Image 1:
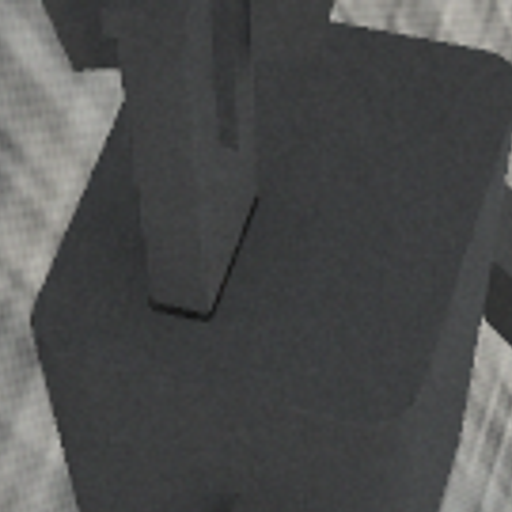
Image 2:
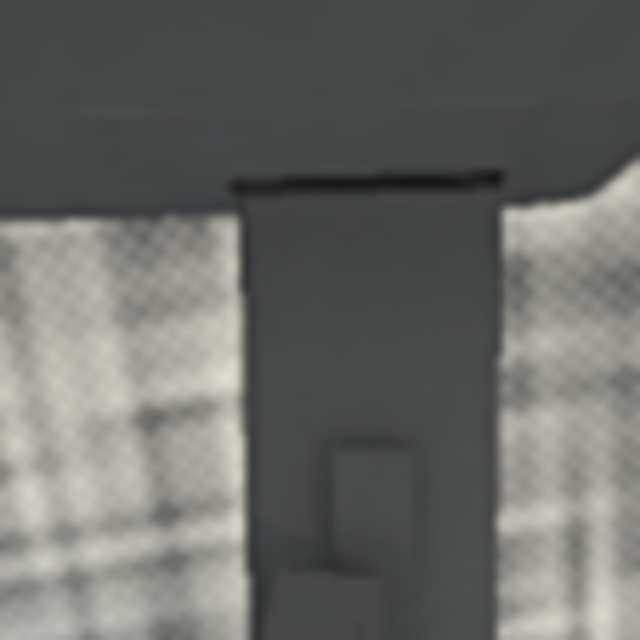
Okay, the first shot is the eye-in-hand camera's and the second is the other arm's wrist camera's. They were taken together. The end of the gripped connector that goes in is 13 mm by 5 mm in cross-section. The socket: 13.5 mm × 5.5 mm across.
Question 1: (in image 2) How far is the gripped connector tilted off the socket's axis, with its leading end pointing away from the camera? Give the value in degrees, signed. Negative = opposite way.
0
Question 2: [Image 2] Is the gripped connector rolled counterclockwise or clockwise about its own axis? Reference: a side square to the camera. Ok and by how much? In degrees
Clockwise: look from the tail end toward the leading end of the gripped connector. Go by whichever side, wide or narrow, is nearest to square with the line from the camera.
Clockwise, 4 deg
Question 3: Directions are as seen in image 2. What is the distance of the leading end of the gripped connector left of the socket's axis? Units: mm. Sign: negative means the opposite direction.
-0.1
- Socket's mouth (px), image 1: (204, 250)
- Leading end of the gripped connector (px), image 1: (205, 246)
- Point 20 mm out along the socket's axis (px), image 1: (185, 21)
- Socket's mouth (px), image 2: (366, 182)
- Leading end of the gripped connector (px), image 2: (368, 194)
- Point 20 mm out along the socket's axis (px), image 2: (367, 603)
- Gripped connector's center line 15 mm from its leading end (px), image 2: (369, 514)
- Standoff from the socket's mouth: 0.6 mm
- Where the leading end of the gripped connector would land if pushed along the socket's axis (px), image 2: (368, 182)
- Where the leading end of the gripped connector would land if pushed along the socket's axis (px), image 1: (205, 251)
